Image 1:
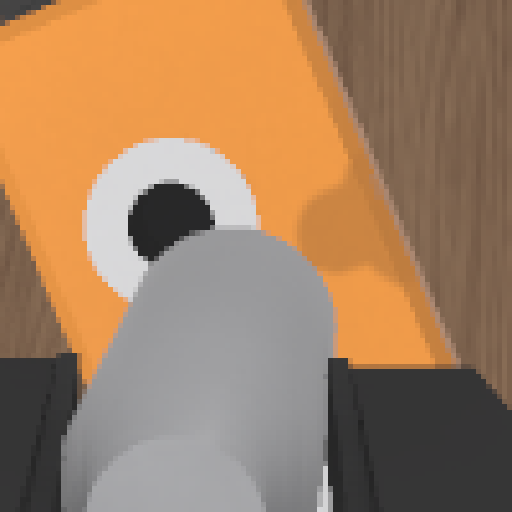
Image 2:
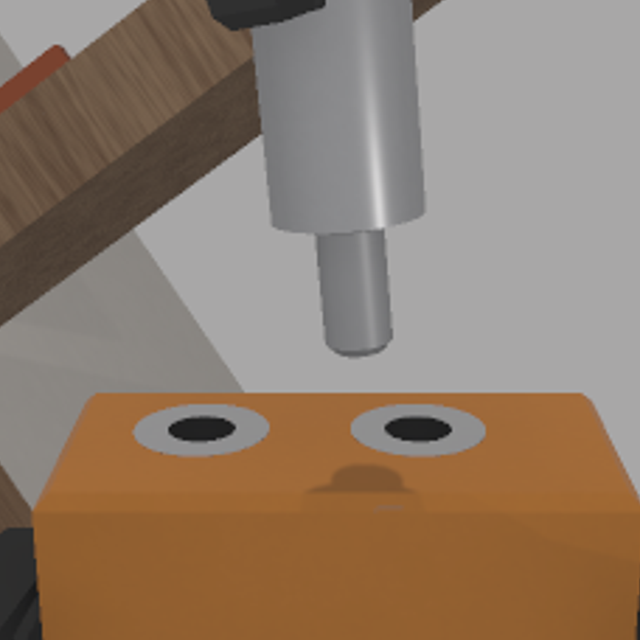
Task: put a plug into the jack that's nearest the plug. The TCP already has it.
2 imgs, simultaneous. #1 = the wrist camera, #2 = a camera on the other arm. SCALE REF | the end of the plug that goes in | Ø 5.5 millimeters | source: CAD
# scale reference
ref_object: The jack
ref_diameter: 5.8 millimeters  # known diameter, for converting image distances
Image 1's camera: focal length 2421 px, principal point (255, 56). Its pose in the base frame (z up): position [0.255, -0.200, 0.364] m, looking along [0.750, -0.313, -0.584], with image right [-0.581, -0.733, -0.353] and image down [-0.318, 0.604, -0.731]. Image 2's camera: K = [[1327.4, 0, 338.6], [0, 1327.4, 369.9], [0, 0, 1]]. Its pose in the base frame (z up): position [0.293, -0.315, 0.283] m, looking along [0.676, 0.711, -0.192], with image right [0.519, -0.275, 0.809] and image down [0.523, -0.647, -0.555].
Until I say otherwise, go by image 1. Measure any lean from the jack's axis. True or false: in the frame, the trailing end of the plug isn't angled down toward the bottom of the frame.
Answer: False
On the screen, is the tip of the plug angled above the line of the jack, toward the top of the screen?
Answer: Yes
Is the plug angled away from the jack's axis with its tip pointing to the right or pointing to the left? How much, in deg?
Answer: 0 deg
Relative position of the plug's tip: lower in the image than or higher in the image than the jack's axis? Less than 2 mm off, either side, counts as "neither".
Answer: Lower
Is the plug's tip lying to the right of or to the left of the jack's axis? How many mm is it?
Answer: 5.4 mm right
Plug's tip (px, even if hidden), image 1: (244, 289)
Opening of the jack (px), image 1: (171, 225)
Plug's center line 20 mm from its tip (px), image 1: (222, 366)
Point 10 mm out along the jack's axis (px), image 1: (156, 239)
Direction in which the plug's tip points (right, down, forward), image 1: [0.06, -0.11, 0.99]
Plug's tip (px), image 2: (359, 350)
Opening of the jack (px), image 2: (418, 429)
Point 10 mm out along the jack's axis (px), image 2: (420, 318)
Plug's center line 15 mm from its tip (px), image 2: (344, 165)
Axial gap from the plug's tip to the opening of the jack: 8.5 mm
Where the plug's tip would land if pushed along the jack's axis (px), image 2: (359, 446)
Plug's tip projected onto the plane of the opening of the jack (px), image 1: (251, 274)
